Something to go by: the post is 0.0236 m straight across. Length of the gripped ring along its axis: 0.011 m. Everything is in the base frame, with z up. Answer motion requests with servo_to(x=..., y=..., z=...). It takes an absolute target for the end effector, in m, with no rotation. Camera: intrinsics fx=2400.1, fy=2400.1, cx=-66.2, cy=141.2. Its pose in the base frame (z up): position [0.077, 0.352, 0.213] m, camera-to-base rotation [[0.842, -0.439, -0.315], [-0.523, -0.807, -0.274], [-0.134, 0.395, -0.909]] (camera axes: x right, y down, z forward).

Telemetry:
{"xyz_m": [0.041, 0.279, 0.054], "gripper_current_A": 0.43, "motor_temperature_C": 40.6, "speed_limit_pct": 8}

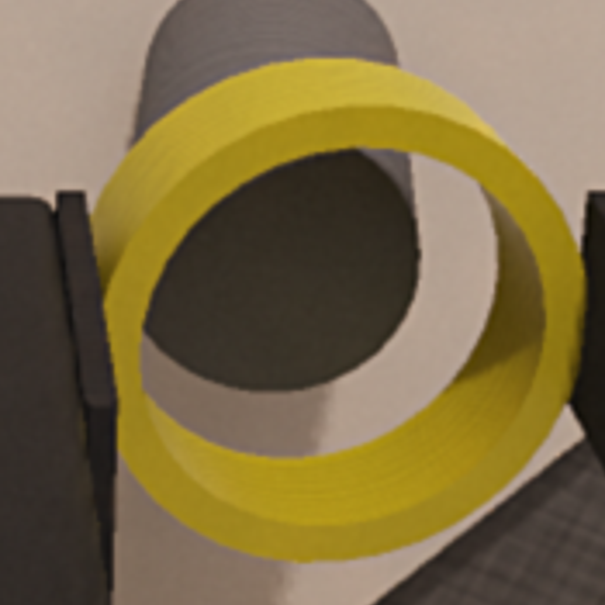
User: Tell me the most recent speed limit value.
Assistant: 8%

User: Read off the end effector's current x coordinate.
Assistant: 0.041

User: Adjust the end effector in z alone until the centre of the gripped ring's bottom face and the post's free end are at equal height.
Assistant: servo_to(x=0.041, y=0.279, z=0.048)

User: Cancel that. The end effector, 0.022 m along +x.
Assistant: servo_to(x=0.063, y=0.279, z=0.054)
